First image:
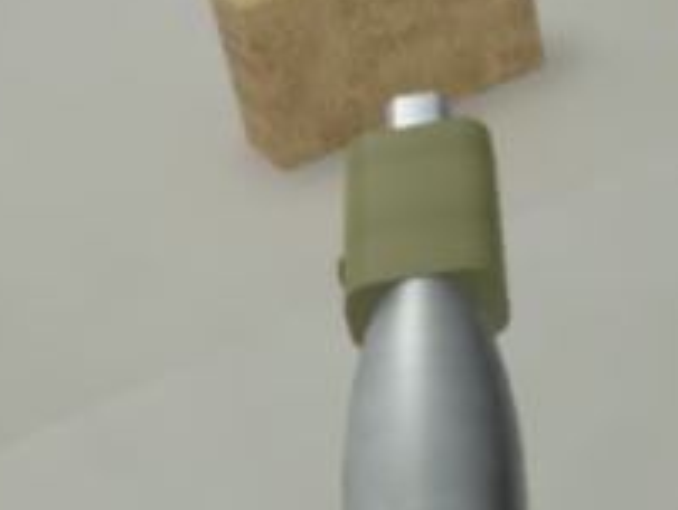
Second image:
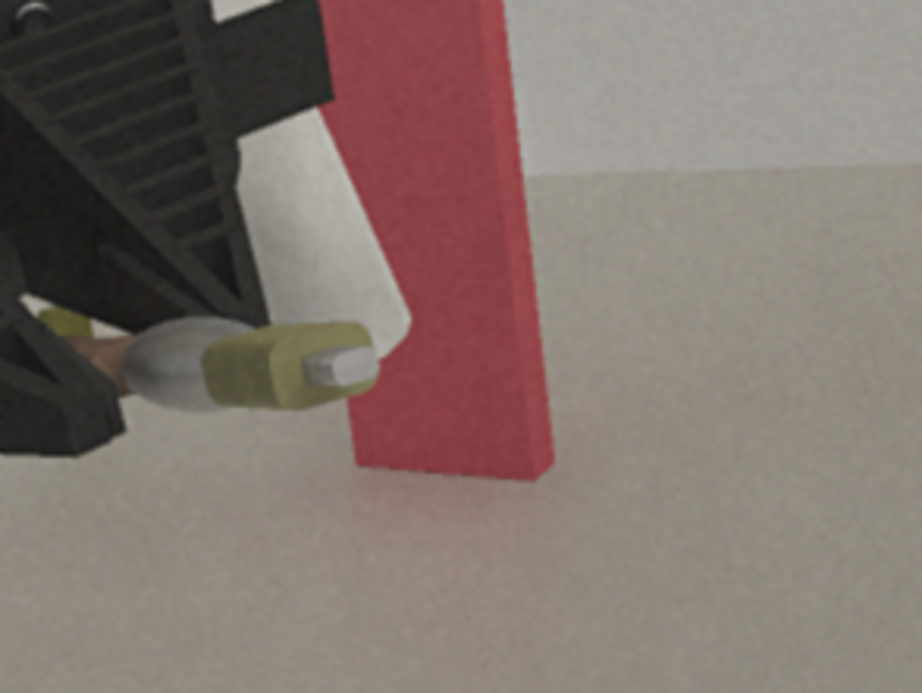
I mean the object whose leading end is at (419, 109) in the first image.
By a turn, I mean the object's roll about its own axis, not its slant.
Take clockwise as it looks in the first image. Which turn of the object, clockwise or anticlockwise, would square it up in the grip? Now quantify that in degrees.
9° clockwise
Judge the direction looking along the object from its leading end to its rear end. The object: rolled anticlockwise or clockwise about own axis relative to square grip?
Clockwise
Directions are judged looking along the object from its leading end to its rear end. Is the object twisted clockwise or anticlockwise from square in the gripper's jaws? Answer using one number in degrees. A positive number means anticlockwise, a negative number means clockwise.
-9
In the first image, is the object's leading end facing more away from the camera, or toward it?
Away
